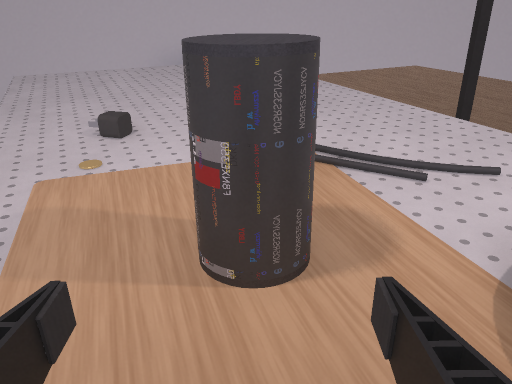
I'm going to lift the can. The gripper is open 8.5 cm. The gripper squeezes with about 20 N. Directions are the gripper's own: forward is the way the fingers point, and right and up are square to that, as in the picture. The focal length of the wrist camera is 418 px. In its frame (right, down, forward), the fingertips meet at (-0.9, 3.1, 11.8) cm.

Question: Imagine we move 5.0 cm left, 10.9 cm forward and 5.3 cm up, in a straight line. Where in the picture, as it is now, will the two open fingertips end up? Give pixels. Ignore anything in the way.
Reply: (36, 61) and (217, 58)

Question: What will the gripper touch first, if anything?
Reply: The can

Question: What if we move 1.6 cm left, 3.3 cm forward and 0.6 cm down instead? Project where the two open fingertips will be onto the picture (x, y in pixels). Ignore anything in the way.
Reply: (65, 256) and (301, 253)

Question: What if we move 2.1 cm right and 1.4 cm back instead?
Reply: (131, 339) and (469, 334)

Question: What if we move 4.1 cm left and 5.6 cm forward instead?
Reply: (25, 213) and (234, 210)

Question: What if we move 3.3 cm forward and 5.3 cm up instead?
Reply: (81, 92) and (362, 88)

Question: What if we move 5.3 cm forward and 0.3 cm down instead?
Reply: (125, 222) and (337, 219)

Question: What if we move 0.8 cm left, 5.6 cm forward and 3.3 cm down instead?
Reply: (119, 279) and (313, 276)

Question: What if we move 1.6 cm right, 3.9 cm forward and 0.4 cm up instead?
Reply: (156, 221) and (390, 218)
